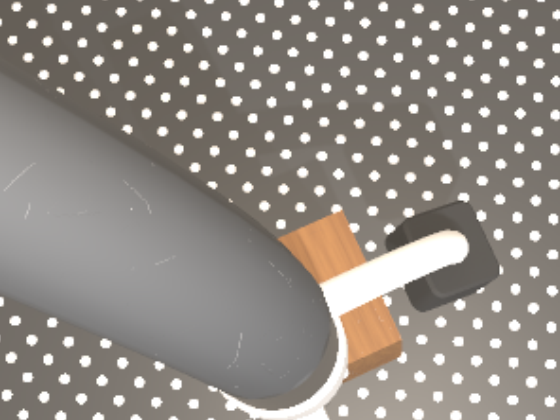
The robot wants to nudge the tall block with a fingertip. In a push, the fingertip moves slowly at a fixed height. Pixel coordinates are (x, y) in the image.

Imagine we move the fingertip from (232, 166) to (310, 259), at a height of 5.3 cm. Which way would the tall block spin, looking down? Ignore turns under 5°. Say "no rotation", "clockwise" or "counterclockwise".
no rotation
